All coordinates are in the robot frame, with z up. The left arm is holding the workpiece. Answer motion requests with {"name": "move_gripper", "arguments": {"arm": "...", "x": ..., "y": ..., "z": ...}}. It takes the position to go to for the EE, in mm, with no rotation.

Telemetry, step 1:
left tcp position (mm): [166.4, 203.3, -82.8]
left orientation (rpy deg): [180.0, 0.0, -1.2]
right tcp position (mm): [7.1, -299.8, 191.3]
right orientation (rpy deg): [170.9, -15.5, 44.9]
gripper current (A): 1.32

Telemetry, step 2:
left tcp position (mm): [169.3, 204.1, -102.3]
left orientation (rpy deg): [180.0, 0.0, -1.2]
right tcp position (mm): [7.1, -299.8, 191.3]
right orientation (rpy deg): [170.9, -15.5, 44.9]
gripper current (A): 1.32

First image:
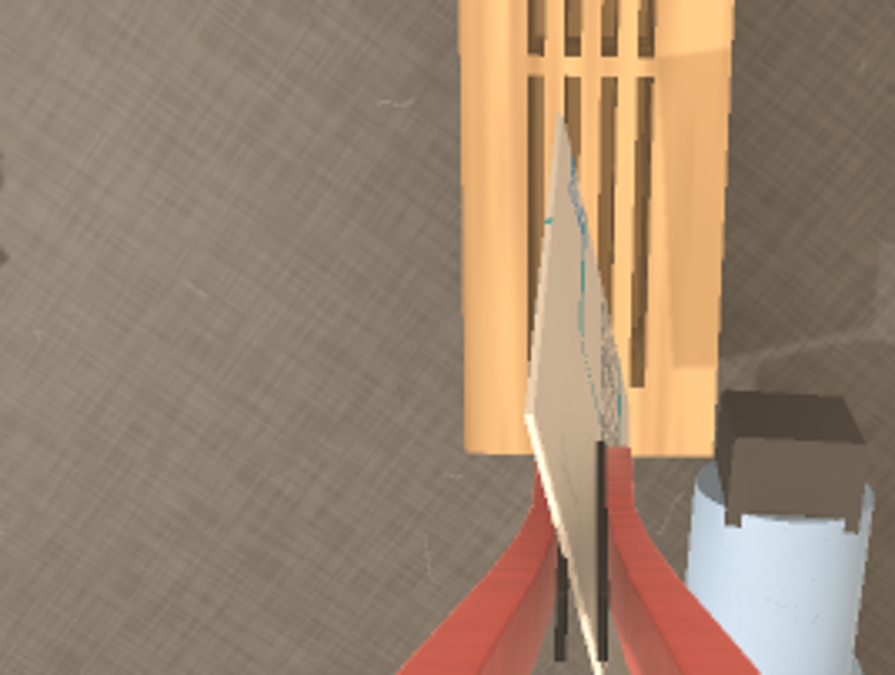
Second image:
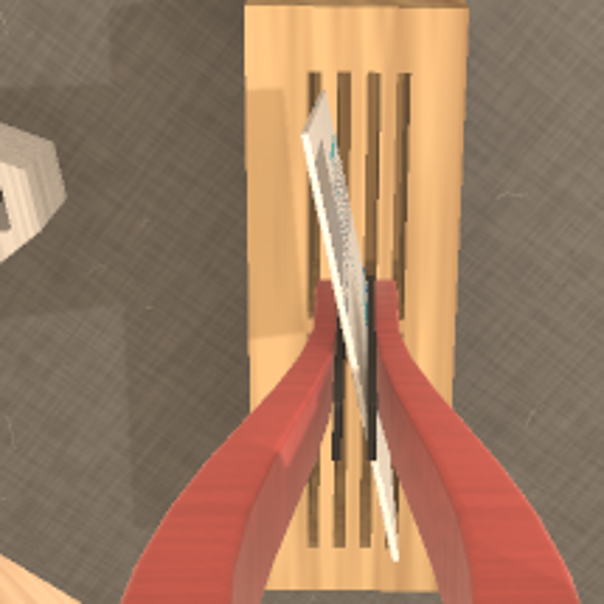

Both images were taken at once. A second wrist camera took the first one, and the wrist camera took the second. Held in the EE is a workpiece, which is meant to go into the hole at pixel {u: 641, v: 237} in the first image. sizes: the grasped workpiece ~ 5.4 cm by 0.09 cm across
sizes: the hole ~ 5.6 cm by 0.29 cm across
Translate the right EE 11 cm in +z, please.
{"name": "move_gripper", "arguments": {"arm": "right", "x": 7.1, "y": -299.8, "z": 301.3}}
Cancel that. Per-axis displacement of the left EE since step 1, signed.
[2.9, 0.8, -19.5]
